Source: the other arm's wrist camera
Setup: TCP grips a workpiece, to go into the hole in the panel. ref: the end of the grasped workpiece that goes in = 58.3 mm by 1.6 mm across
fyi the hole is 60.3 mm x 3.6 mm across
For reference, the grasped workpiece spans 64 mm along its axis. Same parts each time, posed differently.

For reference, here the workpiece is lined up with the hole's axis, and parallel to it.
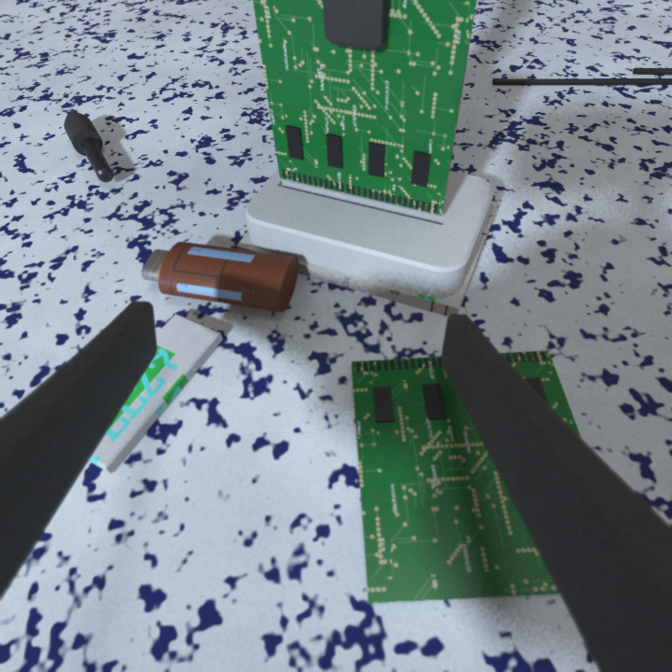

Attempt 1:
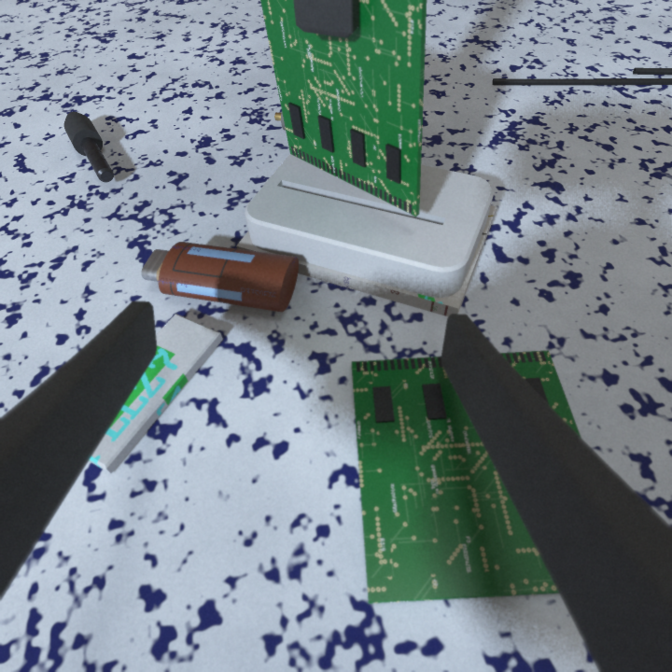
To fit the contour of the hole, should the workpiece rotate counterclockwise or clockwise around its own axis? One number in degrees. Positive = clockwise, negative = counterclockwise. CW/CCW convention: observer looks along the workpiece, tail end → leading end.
-21
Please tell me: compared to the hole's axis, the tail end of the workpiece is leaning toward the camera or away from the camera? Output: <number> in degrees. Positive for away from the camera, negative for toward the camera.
1
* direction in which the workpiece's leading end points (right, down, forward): [0.10, 0.62, 0.78]

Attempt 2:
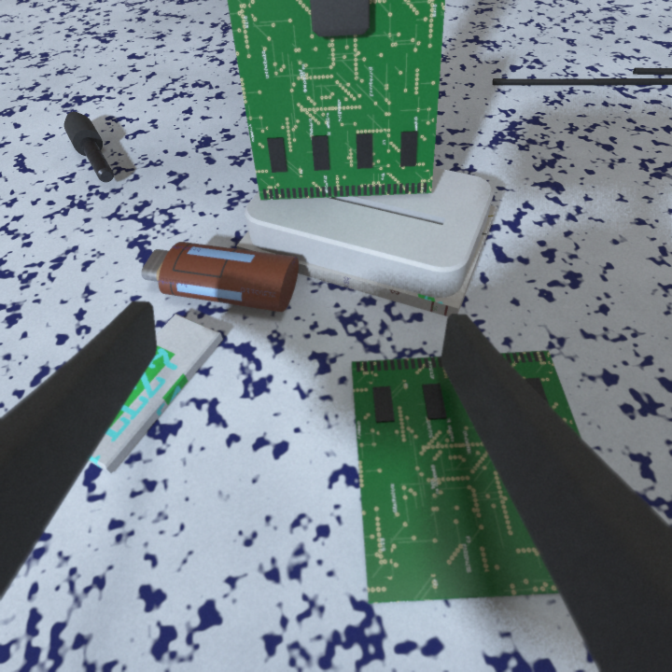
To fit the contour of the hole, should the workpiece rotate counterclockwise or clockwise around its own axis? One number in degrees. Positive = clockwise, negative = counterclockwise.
23
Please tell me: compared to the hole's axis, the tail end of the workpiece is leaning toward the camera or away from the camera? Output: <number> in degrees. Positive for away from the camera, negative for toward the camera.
12
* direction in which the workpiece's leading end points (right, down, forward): [0.06, 0.76, 0.65]

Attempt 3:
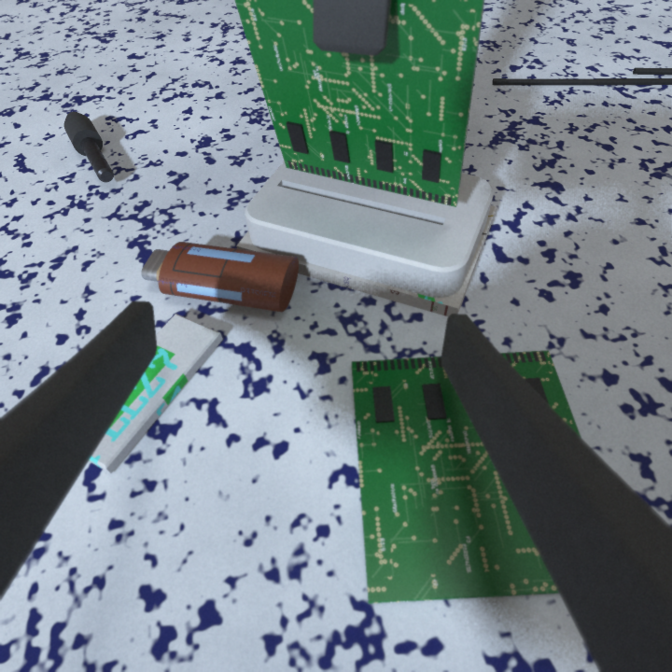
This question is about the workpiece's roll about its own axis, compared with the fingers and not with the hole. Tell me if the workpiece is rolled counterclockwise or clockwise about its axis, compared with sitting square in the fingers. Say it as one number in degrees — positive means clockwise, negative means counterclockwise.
14
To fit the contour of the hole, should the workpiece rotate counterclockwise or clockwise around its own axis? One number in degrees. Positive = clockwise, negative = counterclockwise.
0
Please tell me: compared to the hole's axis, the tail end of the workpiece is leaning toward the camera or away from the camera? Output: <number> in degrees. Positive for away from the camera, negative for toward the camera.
-13
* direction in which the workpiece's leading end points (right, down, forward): [0.13, 0.42, 0.90]

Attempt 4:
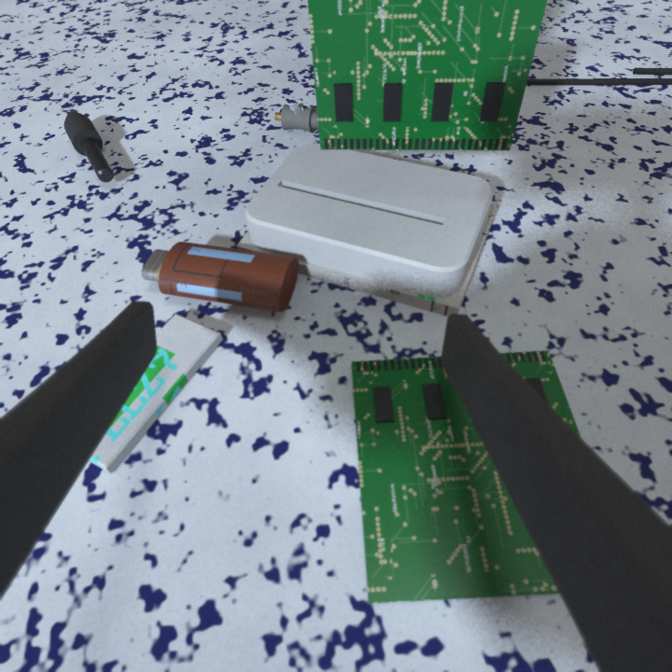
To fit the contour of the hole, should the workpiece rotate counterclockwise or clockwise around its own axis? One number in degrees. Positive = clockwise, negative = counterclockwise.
18
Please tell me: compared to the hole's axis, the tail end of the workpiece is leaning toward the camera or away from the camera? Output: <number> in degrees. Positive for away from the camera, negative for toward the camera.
0
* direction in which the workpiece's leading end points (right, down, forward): [0.05, 0.60, 0.79]

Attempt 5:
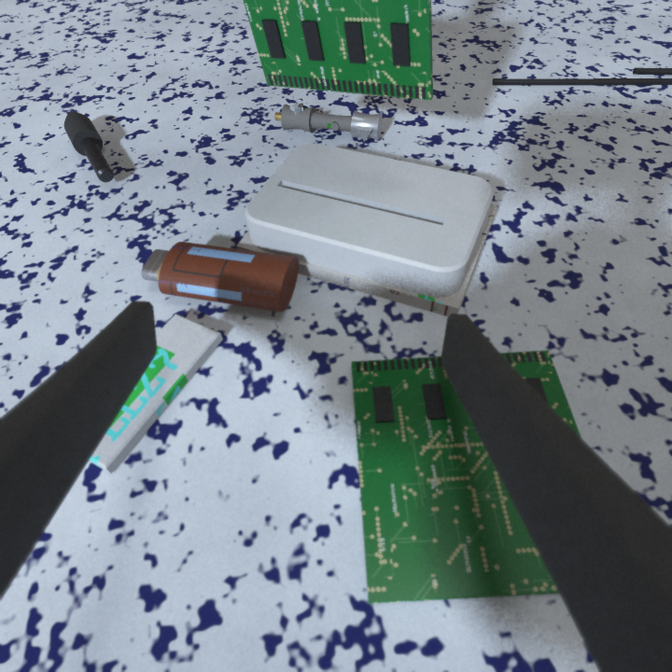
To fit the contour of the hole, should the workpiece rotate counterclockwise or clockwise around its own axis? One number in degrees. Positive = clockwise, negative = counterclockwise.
-4
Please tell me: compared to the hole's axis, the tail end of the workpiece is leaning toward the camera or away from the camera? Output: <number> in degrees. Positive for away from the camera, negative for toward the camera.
-1
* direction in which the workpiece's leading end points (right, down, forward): [0.17, 0.58, 0.79]

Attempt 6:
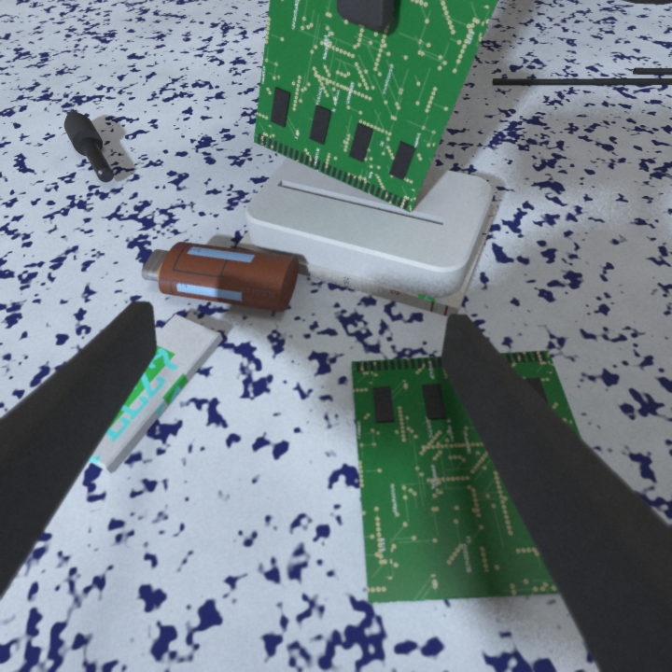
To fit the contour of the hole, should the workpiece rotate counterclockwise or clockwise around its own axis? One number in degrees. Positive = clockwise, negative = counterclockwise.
0
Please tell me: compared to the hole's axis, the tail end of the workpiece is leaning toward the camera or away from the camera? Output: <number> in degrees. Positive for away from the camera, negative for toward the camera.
3
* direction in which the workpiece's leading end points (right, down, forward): [-0.23, 0.64, 0.73]

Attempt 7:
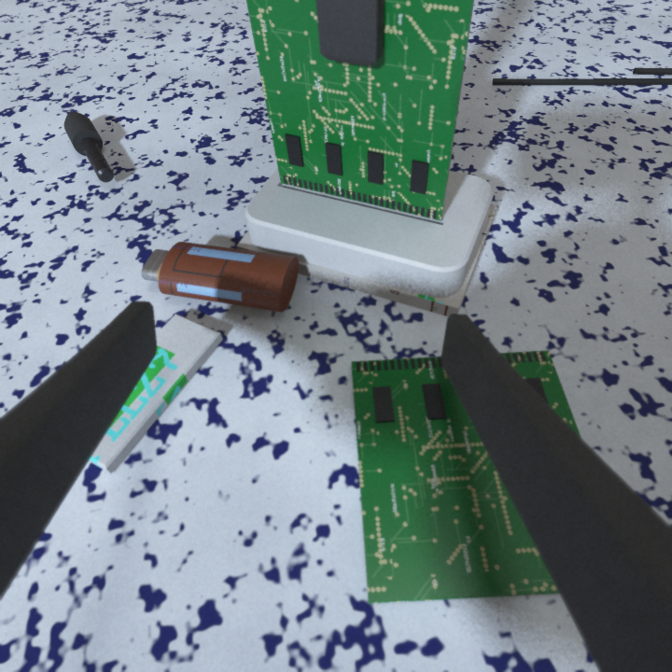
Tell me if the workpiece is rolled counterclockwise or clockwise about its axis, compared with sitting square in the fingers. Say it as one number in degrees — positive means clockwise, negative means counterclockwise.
0
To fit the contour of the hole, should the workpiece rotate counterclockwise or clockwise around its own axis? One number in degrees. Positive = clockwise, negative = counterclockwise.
0
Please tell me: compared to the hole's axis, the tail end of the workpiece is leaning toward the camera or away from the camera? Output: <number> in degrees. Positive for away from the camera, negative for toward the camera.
-3
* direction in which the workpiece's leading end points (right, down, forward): [0.06, 0.57, 0.82]
